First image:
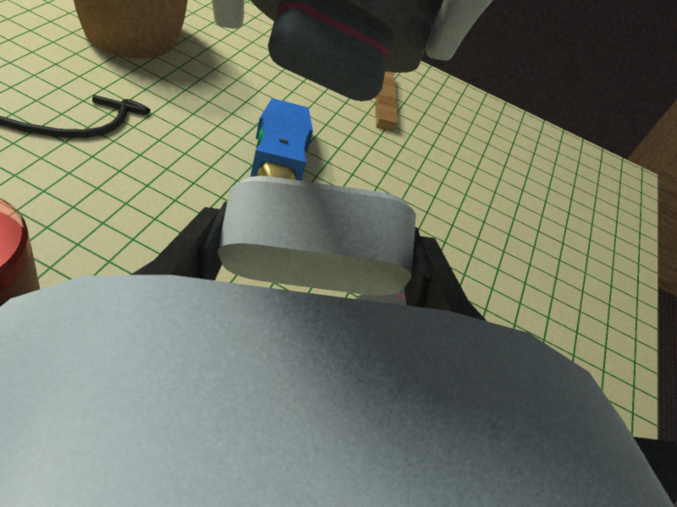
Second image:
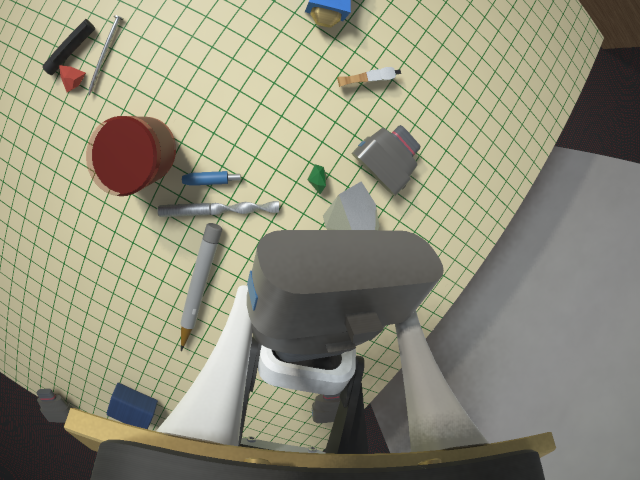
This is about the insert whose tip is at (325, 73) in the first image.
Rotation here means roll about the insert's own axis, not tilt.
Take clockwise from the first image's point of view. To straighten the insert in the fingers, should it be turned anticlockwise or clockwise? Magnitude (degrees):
18 degrees anticlockwise
